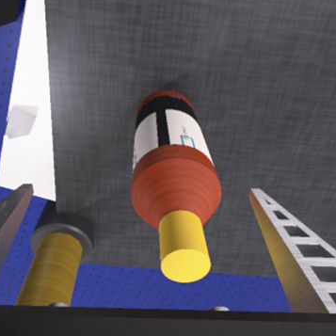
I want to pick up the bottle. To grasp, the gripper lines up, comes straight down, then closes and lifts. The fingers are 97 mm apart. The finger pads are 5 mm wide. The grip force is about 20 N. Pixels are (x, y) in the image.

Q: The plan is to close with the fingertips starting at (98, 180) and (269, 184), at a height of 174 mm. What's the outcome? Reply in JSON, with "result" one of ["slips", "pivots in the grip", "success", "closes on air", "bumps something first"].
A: {"result": "closes on air"}
